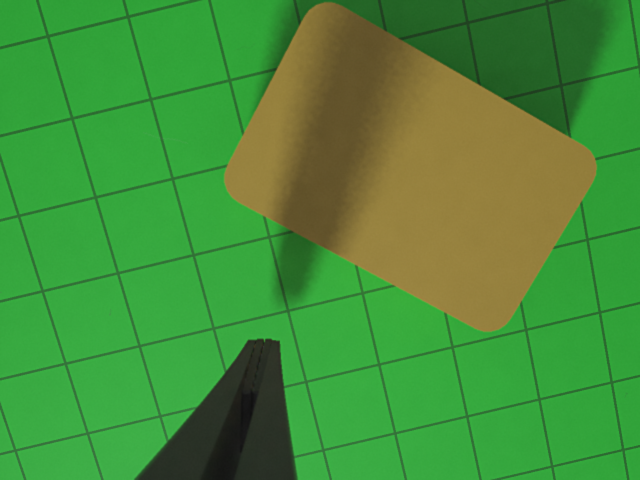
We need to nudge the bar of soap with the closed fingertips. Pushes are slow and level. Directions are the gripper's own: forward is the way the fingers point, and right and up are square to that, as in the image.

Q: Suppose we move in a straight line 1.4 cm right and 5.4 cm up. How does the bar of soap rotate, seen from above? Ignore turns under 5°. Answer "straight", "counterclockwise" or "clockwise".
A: clockwise

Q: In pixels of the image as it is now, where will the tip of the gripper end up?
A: [324, 167]

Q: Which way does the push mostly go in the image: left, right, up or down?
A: up

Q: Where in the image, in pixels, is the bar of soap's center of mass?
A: [403, 173]

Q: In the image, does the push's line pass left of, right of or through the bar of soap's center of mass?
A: Left of it
